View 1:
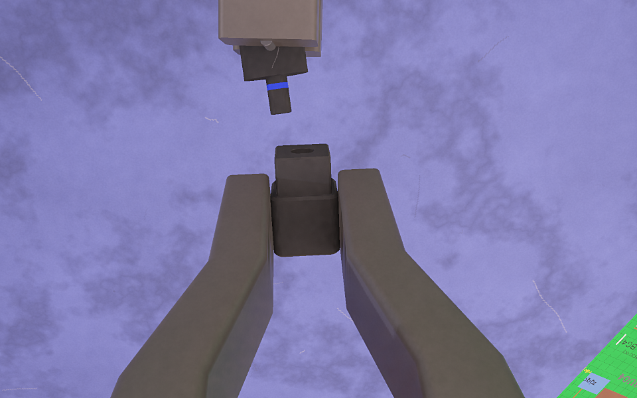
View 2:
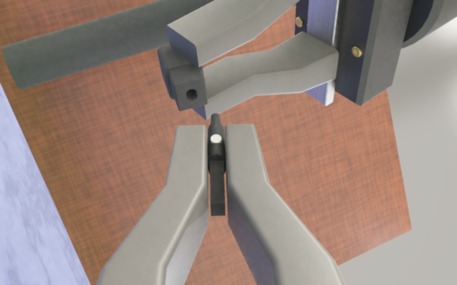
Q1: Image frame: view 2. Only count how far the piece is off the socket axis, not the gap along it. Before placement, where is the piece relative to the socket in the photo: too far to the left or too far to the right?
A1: It's too far to the right.

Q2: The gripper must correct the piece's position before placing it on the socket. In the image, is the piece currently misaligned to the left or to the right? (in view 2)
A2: To the right

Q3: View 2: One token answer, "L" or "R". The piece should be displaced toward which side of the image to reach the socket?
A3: L

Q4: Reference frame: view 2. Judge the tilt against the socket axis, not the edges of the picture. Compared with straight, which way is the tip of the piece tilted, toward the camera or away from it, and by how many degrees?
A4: Toward the camera, 2°

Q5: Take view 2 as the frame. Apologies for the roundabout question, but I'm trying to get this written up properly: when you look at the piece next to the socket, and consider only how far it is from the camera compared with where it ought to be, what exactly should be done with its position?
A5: Move it closer to the camera

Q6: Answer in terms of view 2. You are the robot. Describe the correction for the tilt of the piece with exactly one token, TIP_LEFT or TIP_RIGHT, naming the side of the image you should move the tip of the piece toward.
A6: TIP_LEFT

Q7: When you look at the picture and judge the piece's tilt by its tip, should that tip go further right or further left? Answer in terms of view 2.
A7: The tip should go further left.

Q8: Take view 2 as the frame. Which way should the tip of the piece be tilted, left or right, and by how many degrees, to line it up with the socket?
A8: Left, 16 degrees
